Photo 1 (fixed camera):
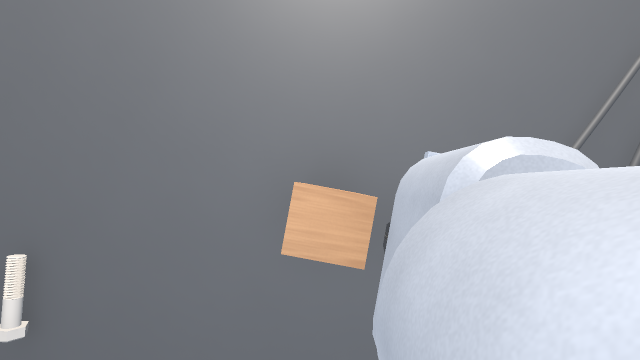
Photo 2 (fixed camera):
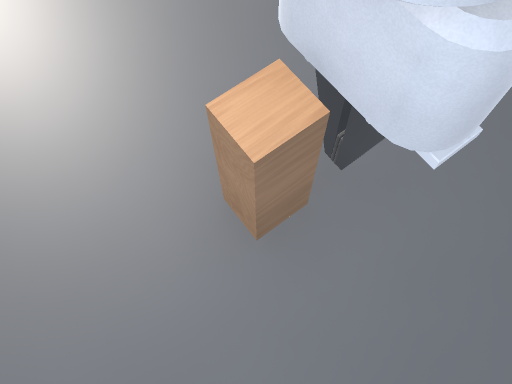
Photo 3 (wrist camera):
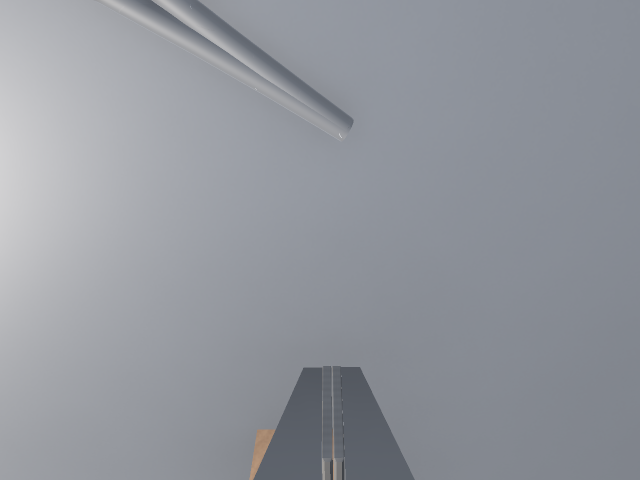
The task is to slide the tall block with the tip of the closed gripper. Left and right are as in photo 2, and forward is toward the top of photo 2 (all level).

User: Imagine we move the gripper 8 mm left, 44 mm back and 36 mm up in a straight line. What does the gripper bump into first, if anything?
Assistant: The tall block
